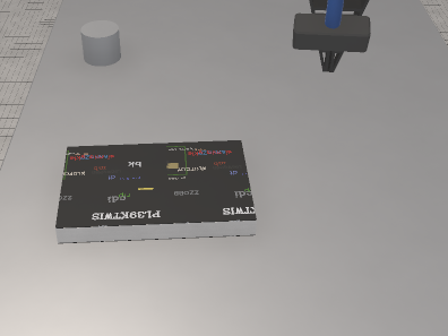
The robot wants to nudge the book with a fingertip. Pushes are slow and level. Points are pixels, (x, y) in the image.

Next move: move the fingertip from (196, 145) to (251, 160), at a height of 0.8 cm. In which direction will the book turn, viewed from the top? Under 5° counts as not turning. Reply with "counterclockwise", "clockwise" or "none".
clockwise
